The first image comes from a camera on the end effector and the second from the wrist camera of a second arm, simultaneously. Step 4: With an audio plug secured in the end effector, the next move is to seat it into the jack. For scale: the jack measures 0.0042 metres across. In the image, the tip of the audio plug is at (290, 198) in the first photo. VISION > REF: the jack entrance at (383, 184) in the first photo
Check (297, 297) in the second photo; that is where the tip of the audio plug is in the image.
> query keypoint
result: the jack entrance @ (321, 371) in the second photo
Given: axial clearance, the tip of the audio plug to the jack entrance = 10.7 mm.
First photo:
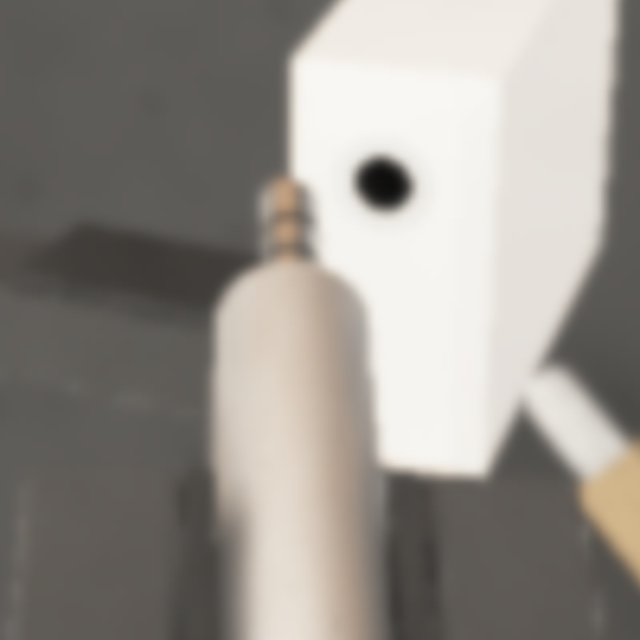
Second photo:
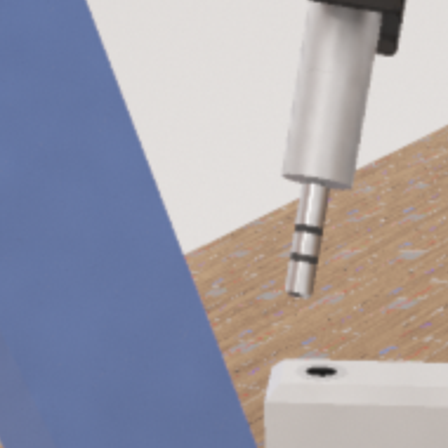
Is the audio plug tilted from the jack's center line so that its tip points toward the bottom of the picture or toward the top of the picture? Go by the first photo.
up

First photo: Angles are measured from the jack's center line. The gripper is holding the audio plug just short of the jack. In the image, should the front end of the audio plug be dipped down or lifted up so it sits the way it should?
down

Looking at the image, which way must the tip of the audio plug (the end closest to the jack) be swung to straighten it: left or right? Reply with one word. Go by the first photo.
right

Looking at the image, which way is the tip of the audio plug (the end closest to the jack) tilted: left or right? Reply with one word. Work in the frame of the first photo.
left

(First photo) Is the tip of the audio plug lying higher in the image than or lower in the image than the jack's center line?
higher

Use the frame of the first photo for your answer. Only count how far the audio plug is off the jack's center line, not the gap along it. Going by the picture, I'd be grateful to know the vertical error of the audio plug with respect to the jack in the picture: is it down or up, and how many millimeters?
Up, 3.0 mm

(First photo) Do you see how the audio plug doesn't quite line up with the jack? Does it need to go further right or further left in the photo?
It needs to go further right.

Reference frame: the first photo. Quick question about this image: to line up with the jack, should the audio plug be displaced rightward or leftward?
It should be displaced rightward.
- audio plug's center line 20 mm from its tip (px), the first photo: (296, 388)
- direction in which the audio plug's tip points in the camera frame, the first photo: [0.02, -0.62, 0.78]
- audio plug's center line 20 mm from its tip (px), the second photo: (325, 131)
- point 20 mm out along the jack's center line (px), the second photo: (323, 216)
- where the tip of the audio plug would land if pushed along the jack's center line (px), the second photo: (297, 378)
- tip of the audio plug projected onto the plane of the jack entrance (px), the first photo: (338, 135)

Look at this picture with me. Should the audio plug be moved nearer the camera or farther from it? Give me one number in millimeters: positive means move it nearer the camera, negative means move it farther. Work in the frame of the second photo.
-2.9 mm

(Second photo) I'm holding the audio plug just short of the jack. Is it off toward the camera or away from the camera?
It's off toward the camera.

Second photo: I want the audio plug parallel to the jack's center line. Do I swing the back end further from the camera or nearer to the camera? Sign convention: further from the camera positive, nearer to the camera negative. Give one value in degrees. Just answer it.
-17.1

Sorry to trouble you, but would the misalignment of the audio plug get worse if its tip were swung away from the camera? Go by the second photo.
No
